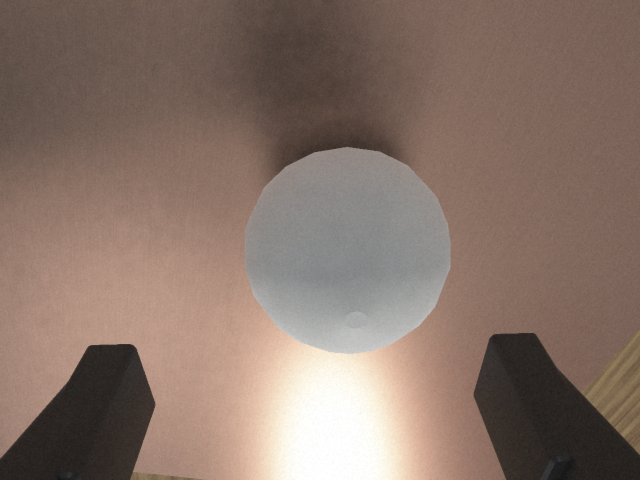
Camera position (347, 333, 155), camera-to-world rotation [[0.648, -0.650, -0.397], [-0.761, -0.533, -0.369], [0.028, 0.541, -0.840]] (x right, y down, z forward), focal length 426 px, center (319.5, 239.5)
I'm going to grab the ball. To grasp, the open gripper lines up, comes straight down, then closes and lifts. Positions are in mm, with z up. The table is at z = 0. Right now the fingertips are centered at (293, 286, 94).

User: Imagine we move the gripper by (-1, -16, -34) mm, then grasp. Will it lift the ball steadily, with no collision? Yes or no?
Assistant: No

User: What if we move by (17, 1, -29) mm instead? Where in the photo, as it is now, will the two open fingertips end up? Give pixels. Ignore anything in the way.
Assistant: (213, 245) and (490, 239)

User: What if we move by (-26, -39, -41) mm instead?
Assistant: (249, 367) and (450, 362)

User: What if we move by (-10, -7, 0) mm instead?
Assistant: (155, 411) and (466, 402)

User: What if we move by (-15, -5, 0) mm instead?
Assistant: (136, 419) and (443, 410)

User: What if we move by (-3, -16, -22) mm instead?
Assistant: (221, 339) and (480, 332)
